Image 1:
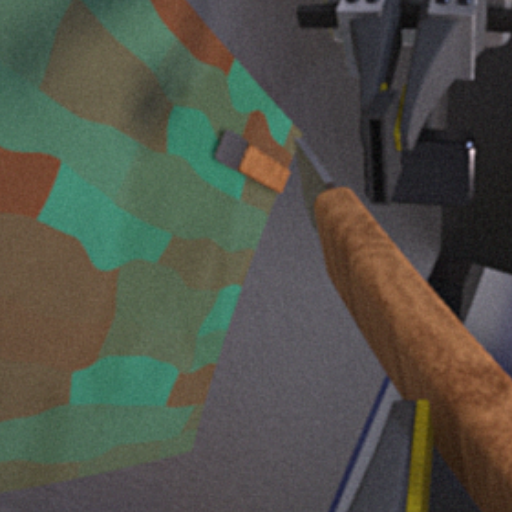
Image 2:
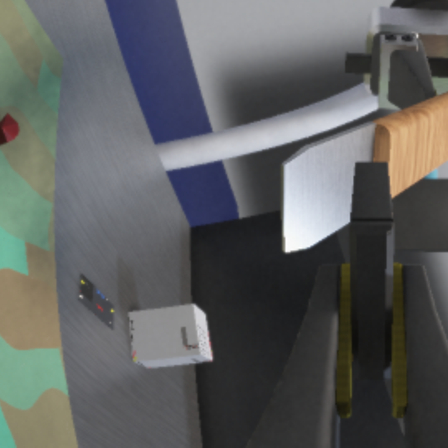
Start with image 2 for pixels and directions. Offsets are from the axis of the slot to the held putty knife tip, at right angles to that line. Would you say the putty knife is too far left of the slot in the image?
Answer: Yes

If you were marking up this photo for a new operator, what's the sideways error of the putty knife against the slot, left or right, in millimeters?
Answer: Left, 18.6 mm

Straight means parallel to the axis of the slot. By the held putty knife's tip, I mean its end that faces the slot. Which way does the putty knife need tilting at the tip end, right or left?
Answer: Right

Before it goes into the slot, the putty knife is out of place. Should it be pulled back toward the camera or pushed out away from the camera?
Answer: Pulled back

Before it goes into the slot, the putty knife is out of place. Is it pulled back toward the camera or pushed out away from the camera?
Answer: Pushed out

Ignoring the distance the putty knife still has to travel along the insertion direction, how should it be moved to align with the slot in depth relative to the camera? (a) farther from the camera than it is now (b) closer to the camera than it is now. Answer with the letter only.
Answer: b
